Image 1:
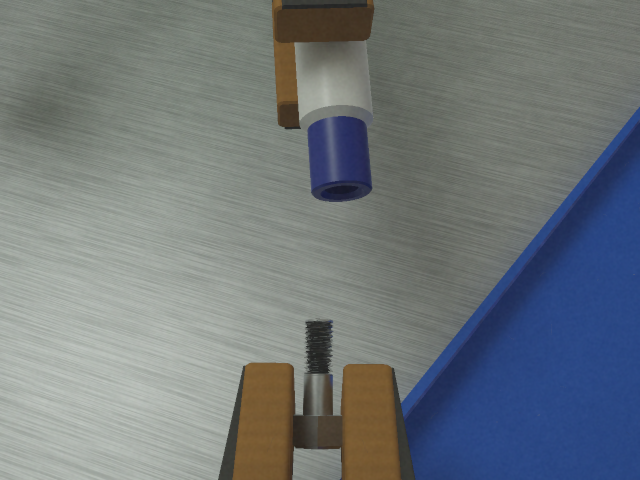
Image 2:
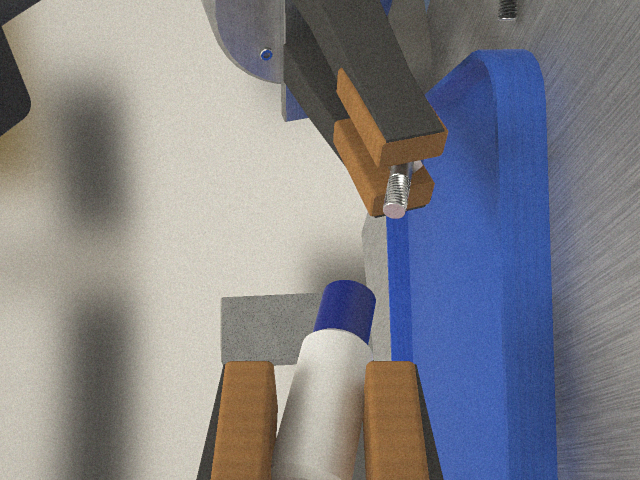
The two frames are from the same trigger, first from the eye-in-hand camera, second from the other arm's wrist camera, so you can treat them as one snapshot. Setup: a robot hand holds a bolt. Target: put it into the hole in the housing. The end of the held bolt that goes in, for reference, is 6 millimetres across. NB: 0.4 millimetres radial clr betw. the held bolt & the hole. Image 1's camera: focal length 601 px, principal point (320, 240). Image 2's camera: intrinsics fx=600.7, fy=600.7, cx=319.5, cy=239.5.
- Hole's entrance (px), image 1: (341, 192)
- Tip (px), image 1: (319, 320)
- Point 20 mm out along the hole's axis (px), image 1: (349, 290)
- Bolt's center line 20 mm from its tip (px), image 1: (317, 423)
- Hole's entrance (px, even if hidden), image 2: (349, 296)
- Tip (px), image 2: (394, 211)
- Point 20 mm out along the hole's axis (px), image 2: (363, 236)
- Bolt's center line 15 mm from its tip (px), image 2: (401, 170)
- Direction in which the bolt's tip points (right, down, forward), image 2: [-0.21, 0.75, -0.62]
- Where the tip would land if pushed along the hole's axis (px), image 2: (381, 284)
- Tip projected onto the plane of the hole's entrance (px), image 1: (311, 204)
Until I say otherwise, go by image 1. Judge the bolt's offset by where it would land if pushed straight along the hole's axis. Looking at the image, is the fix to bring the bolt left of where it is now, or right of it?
The fix is to bring it right.
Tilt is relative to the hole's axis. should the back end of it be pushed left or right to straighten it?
right
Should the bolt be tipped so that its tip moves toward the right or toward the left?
Its tip should move toward the left.
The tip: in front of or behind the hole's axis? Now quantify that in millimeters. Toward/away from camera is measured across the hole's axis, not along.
Behind, 6.3 mm
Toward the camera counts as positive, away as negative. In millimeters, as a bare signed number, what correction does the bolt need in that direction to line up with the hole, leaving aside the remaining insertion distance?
6.3
